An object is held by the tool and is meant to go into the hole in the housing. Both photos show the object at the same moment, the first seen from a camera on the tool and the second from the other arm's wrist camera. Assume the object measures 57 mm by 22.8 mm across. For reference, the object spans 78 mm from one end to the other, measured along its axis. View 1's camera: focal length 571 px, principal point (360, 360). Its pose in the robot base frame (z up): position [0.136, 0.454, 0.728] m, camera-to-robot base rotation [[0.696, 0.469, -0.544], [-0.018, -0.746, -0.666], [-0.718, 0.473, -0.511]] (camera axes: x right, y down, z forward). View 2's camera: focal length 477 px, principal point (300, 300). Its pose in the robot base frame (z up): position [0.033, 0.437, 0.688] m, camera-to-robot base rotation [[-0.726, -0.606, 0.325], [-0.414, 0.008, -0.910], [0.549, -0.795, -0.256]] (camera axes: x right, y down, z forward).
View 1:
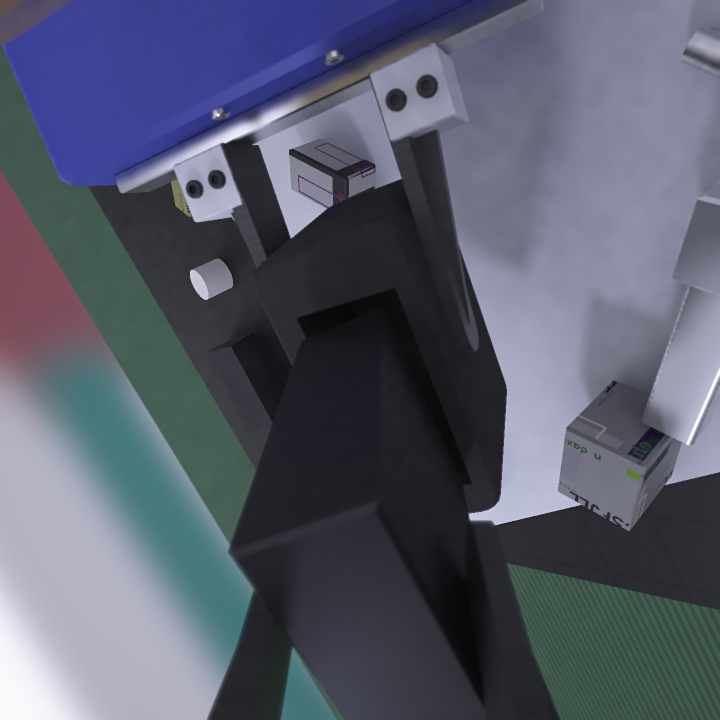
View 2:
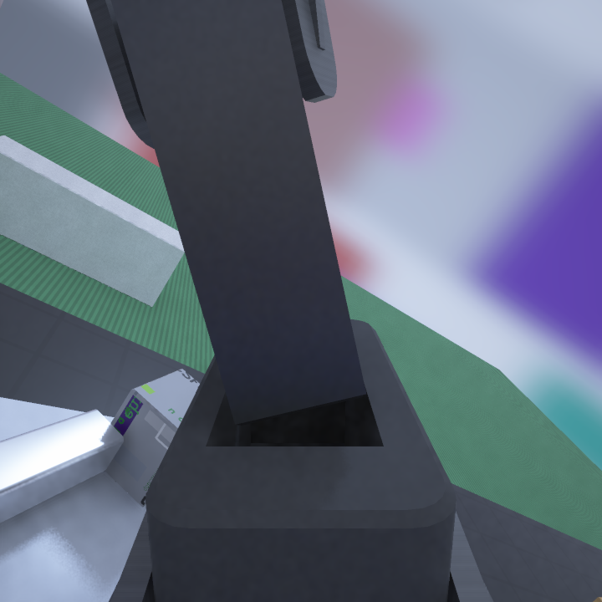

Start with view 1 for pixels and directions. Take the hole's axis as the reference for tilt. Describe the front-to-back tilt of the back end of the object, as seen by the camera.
Leaning toward the camera
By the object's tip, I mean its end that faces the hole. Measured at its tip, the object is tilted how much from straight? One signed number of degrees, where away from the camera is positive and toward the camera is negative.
+8.1°
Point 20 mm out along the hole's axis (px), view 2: (296, 285)
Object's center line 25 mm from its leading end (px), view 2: (269, 249)
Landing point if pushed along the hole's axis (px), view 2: (296, 370)
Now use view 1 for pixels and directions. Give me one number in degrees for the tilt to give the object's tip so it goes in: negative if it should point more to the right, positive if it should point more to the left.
-10.3°
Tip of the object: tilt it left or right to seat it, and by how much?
Right by 10.3°
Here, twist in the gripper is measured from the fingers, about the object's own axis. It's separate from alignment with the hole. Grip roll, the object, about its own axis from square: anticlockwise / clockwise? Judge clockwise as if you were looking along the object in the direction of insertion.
Anticlockwise
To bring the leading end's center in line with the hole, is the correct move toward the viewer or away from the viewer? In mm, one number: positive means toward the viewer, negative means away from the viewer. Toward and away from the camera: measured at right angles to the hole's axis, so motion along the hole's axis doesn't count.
0.3
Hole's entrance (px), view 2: (296, 371)
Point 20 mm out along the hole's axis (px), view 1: (371, 446)
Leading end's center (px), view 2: (296, 355)
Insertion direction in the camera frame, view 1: [0.25, -0.47, 0.85]
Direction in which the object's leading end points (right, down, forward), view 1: [0.04, -0.41, 0.91]
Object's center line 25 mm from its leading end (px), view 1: (385, 464)
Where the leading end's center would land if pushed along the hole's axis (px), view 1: (388, 404)
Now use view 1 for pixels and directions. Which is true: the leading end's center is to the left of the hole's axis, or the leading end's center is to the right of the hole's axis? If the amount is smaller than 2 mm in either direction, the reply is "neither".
neither
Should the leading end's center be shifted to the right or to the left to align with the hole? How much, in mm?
0.3 mm left
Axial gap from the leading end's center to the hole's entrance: 3.6 mm
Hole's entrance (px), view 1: (387, 403)
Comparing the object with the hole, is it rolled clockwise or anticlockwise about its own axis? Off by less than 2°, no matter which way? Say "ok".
Anticlockwise
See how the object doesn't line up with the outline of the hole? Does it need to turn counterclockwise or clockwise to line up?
clockwise
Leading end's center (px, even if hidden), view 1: (385, 411)
